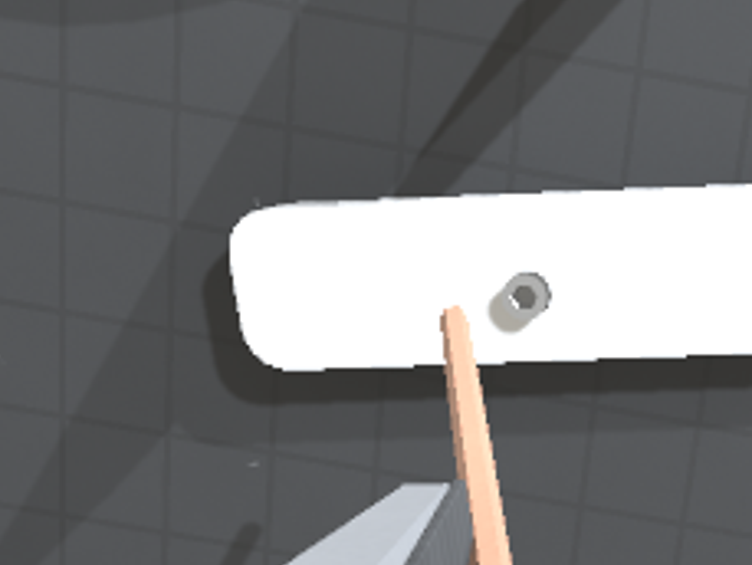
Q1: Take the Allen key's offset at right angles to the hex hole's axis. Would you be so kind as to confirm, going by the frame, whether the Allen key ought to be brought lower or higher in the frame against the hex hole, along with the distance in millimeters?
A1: Lower, 3.7 mm

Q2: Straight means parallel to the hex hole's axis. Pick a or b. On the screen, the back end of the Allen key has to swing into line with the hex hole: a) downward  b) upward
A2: b

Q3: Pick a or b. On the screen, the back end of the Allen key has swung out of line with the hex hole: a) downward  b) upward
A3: a

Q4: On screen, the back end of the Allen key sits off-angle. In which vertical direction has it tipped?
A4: Down

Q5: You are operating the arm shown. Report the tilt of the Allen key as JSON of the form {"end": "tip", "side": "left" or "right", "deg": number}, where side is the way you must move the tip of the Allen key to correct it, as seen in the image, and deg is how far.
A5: {"end": "tip", "side": "right", "deg": 15}

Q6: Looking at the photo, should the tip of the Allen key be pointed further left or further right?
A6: It should be pointed further right.

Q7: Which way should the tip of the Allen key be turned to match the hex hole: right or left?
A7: Right
